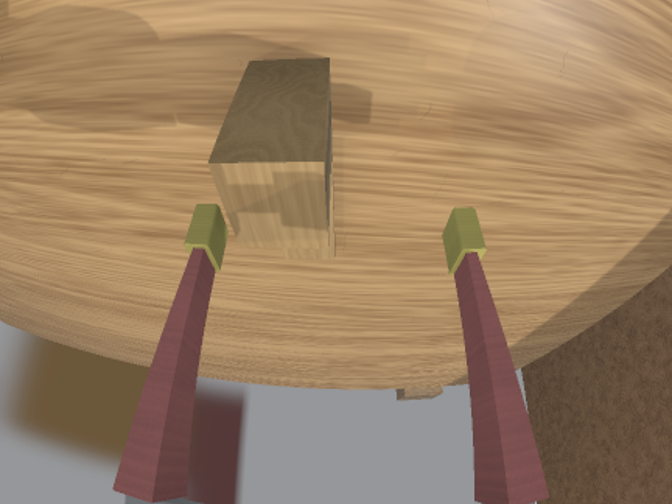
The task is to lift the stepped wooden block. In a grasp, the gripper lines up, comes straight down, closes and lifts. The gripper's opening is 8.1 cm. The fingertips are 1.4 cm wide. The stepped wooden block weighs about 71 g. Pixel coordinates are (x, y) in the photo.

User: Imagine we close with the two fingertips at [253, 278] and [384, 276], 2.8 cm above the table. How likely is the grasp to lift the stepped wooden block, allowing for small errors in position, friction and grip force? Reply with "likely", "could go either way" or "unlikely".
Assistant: unlikely
